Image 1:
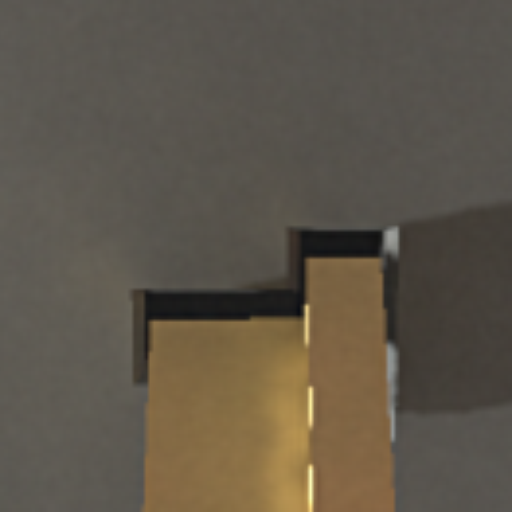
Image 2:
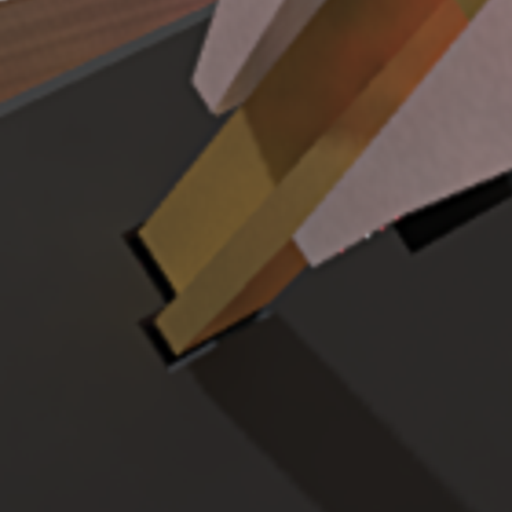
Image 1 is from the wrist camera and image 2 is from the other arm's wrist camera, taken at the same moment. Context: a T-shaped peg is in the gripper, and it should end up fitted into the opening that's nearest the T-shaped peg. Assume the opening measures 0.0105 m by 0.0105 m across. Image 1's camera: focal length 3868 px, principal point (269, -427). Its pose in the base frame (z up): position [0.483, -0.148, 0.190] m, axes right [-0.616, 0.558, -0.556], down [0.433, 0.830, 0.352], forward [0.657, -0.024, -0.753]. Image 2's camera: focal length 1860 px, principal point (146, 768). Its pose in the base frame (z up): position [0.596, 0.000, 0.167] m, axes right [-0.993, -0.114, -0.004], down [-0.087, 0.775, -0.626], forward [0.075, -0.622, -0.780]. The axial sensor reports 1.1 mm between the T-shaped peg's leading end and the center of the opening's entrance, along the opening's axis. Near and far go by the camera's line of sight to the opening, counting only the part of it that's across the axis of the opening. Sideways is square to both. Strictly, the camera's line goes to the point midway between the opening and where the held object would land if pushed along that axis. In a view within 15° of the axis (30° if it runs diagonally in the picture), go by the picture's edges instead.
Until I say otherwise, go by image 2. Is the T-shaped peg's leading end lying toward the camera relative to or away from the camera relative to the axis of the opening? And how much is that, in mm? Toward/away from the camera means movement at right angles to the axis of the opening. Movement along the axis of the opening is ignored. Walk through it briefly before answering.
Image 2: tip at (189, 276), opening at (183, 282)
Image 1: tip at (265, 353), opening at (264, 337)
Let g be the gap along the axis, d the offset away from image 2's camera, and s the offset to the right in image 2
s ≈ 0.0 mm
In image 2 it looks 0.6 mm out along the axis: 0.57 g + 0.82 d = 0.6
In image 1 it looks 0.7 mm out along the axis: 0.59 g - 0.77 d - 0.23 s = 0.7
Solving: g = 1.1 mm, d = 0.0 mm
Final answer: 0.0 mm

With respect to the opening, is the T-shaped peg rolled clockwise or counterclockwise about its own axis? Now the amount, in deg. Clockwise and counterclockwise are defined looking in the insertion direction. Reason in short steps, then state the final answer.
Across its tip, its midline runs from (155, 223) to (223, 328)
Matched to the opening, that would run from (155, 223) to (223, 328)
So it's rolled about 0°
Final answer: 0 deg

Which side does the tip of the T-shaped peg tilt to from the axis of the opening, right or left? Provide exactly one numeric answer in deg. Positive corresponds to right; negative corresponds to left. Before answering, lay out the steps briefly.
Tip at (189, 276)
30 mm back along its center line: (368, 77)
If it were straight, that would be at (366, 75)
The difference has a component of 2.6 px right
At about 15.56 px/mm, that's 2.6 / 15.56 = 0.2 mm
Its rear end leans asin(0.2 / 30) = 0° that way
Final answer: 0
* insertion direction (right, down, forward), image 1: [0.00, -0.42, 0.91]
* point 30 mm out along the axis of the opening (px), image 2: (358, 84)
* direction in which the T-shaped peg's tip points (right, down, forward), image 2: [-0.37, 0.19, 0.91]
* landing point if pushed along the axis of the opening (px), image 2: (183, 282)
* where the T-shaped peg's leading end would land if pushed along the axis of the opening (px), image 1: (265, 337)
